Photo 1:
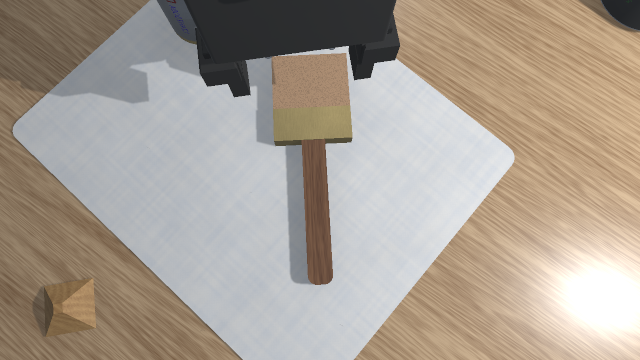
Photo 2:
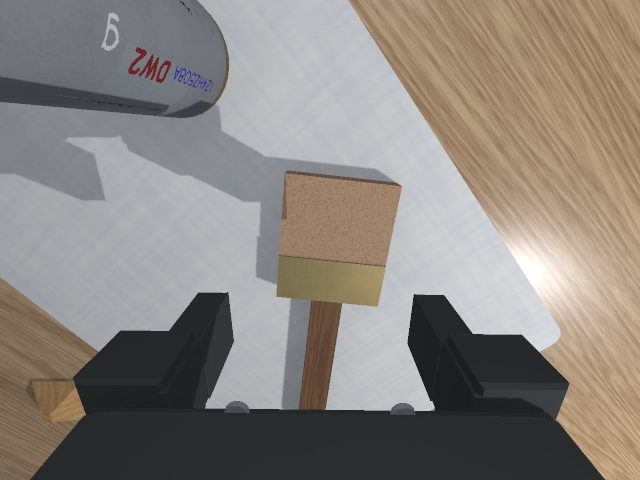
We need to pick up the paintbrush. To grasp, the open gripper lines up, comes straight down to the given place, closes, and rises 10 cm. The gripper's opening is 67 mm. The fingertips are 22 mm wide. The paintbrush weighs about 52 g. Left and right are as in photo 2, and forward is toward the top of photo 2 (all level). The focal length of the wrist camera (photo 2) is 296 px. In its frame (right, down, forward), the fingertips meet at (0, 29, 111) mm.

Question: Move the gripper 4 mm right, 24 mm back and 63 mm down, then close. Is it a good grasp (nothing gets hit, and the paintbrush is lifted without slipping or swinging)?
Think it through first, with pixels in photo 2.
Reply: Open fingertips: (272, 288) and (384, 290)
Their height above the table: 6 mm
Way in: clear.
The fingers overlap it by 7 mm from their tips.
Width at the pads: 61 mm
Once gripped, the pads press on it head-on.
Weight: about 52 g
Center of mass: (327, 289), 2 mm horizontally from the middle of where it's gripped
The pads can hold that.
Answer: Yes
